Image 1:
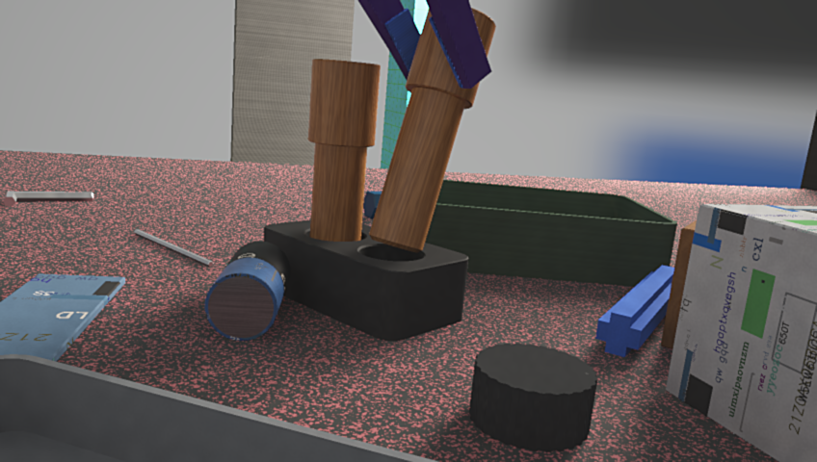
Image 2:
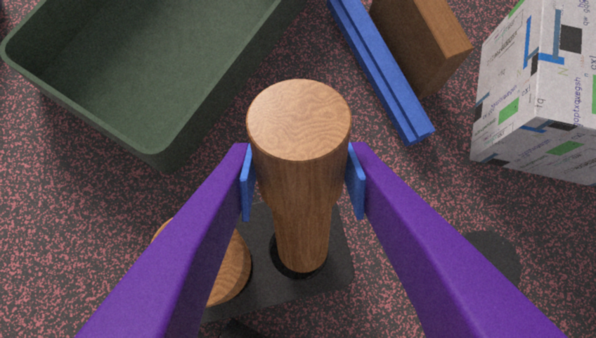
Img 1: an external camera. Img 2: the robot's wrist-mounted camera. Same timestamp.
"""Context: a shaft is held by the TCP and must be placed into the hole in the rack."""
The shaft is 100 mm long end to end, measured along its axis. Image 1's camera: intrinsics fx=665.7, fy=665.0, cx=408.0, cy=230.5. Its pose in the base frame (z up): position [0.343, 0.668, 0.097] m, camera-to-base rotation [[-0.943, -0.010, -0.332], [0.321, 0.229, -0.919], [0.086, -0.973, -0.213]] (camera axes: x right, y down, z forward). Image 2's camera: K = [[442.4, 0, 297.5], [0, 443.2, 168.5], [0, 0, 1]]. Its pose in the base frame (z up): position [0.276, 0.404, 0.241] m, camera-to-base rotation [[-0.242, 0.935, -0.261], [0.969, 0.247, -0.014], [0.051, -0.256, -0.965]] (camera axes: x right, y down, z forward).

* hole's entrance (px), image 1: (391, 252)
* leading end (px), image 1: (394, 246)
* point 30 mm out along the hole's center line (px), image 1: (397, 181)
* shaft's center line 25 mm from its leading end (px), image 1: (411, 188)
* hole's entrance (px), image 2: (298, 250)
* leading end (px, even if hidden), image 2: (302, 249)
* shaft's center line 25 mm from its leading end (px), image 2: (302, 227)
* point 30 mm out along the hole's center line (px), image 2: (302, 244)
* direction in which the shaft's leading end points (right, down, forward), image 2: [0.02, 0.52, 0.85]
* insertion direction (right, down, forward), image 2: [-0.05, 0.26, 0.97]
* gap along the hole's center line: 3 mm
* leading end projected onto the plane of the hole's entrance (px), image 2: (302, 250)
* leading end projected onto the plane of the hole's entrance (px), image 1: (393, 253)

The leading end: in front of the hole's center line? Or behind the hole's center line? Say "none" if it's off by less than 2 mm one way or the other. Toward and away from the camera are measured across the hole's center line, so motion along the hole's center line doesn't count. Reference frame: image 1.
none

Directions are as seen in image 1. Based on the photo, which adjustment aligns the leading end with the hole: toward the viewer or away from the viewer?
away

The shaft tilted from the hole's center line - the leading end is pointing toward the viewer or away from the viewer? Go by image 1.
toward

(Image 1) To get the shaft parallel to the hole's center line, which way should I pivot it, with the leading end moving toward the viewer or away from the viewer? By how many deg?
away, 12.6°

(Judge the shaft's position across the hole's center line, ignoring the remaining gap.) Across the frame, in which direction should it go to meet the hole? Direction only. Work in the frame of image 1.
left

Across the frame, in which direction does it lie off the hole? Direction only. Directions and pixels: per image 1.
right

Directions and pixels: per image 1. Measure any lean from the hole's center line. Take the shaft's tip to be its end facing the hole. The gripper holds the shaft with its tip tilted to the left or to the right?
The tip is tilted to the left.

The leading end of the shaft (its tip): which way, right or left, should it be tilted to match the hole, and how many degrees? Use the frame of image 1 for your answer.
Right, 11.7°
